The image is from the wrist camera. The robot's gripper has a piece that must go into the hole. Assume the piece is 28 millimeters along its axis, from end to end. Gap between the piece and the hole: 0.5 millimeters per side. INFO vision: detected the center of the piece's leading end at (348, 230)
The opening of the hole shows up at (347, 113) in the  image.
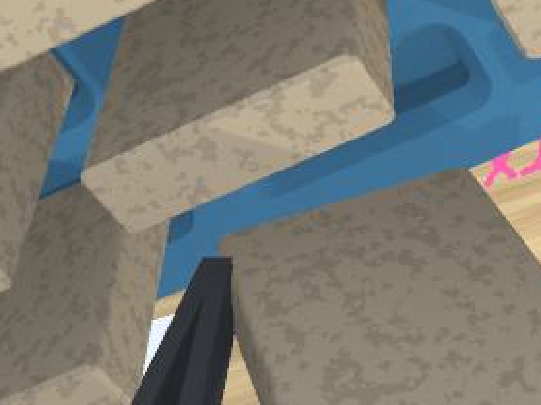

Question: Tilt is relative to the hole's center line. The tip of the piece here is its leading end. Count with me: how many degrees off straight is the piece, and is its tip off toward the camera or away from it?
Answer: 8.2 degrees, away from the camera.

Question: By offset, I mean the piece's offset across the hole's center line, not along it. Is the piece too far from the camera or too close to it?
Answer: Too far from the camera, by 1.7 mm.

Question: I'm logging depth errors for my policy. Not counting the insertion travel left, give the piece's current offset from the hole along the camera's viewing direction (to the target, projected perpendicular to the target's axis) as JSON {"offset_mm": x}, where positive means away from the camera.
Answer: {"offset_mm": 1.7}

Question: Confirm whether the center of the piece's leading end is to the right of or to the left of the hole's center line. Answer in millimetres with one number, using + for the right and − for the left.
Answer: -0.1

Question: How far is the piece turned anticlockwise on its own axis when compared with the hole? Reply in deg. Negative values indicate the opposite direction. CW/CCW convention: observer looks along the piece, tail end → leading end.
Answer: -27.4

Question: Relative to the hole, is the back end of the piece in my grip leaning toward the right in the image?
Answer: Yes
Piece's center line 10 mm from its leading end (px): (390, 305)
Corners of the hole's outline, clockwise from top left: (217, 133), (440, 34), (477, 94), (261, 188)
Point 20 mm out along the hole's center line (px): (350, 277)
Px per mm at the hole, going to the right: 10.0
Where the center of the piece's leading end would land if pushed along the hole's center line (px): (347, 126)
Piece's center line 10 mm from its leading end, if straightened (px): (349, 325)
